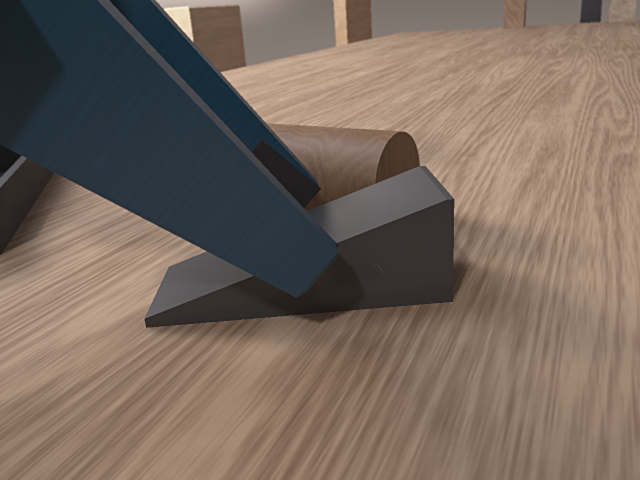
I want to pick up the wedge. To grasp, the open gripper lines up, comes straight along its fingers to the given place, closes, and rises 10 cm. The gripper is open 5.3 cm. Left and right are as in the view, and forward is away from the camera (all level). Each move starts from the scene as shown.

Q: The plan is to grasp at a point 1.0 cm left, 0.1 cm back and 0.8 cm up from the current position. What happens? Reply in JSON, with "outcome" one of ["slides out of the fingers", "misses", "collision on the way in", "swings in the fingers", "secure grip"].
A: {"outcome": "misses"}

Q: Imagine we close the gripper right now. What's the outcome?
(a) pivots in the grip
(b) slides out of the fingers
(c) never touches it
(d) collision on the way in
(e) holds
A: e

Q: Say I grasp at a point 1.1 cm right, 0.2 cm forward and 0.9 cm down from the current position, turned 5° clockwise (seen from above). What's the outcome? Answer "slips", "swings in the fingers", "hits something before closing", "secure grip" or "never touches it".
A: secure grip

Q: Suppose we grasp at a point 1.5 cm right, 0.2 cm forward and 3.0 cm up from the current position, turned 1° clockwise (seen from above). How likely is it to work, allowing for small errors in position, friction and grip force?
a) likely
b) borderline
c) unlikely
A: c

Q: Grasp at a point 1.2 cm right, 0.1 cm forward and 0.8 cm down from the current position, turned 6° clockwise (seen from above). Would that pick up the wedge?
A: Yes

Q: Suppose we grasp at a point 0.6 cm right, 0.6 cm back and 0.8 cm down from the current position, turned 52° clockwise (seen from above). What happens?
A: A finger hits the wedge on the way in.
